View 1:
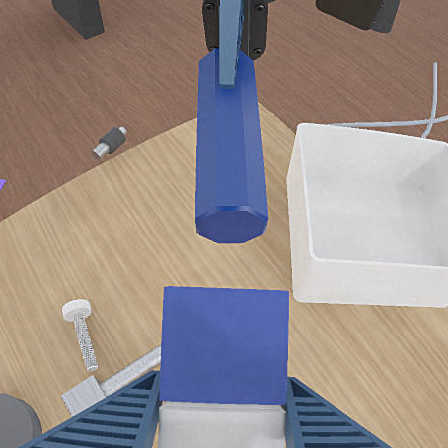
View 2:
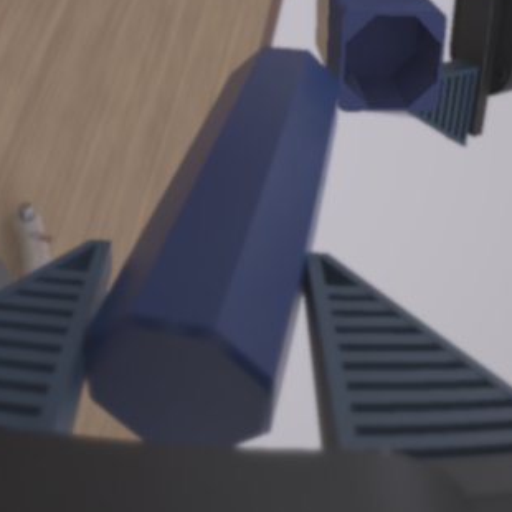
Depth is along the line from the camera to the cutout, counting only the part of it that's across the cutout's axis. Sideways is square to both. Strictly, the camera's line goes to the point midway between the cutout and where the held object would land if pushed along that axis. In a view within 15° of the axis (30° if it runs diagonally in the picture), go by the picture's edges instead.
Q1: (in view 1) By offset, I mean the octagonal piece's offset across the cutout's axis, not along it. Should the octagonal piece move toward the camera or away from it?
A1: toward
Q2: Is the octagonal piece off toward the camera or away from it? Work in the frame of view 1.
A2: away
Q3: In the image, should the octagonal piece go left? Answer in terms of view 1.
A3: Yes
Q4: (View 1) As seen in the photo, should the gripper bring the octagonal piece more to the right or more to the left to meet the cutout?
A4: It should bring it more to the left.
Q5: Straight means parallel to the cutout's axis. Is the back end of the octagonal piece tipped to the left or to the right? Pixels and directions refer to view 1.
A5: left
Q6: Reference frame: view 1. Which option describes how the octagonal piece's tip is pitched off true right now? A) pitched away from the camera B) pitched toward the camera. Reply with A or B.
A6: B
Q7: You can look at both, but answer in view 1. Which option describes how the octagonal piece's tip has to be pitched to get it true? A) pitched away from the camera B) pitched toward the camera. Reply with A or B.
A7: A
